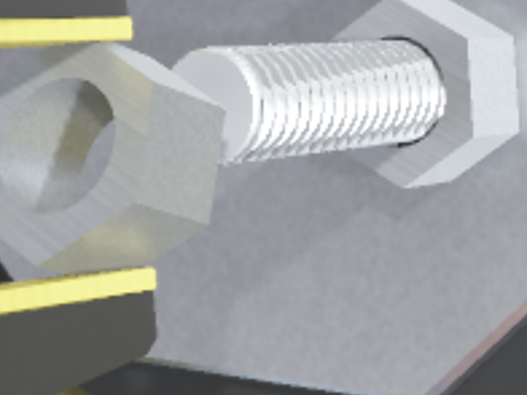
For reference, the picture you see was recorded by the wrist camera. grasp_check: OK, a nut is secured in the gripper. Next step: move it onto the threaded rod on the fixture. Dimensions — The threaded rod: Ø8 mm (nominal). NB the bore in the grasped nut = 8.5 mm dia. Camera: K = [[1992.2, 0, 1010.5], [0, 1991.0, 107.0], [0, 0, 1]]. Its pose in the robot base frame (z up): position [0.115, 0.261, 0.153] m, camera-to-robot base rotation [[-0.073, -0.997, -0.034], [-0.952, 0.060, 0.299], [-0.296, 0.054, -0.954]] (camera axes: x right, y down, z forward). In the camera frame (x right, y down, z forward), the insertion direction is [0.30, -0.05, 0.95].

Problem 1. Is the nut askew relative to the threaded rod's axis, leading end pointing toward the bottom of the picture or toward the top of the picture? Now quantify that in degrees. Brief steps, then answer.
Leading end at (136, 170)
10 mm back along its center line: (16, 132)
If it were straight, that would be at (14, 185)
The difference has a component of 52.4 px toward the top of the picture
At about 17.07 px/mm, that's 52.4 / 17.07 = 3.1 mm
Its back end leans asin(3.1 / 10) = 18° that way, so its leading end points toward the bottom of the picture
Answer: 18° down
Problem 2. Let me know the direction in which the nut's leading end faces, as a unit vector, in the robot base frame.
[-0.31, 0.00, -0.95]
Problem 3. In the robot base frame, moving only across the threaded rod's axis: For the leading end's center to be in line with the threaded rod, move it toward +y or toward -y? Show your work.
Move toward the bottom of the picture ≈ -3.7 mm, along [-1.00, -0.03, 0.00]
Move further from the camera ≈ -1.3 mm, along [-0.03, 1.00, 0.00]
y: -3.7 × -0.03 + -1.3 × 1.0 = -1.2 mm
Answer: -y
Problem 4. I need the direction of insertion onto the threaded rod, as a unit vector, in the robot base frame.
[0.00, 0.00, -1.00]
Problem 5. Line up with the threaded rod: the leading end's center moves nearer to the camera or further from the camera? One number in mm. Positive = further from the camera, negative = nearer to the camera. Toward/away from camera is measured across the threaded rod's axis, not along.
-1.3
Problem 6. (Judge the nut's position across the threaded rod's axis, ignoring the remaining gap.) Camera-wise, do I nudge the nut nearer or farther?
nearer
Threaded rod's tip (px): (207, 106)
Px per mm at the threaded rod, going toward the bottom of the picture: 15.2
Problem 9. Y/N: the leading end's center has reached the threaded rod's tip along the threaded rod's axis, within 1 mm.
No
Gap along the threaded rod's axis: 5.6 mm
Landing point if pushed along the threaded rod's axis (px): (197, 163)
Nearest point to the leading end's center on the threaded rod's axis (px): (146, 111)
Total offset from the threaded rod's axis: 3.9 mm
